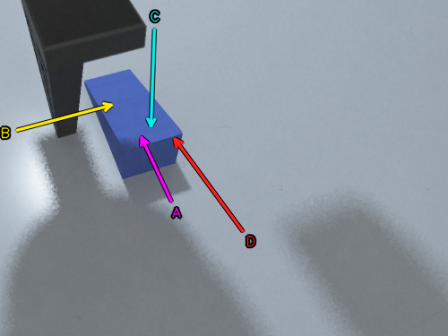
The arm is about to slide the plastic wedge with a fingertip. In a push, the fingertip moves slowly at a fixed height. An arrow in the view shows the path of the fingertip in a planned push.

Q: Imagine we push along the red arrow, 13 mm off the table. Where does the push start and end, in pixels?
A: From (242, 231) to (174, 139)

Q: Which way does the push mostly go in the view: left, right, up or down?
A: up

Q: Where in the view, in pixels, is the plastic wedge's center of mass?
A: (132, 122)

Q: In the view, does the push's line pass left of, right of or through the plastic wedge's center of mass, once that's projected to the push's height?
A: Right of it

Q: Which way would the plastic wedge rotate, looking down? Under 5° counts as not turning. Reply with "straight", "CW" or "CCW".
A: CCW
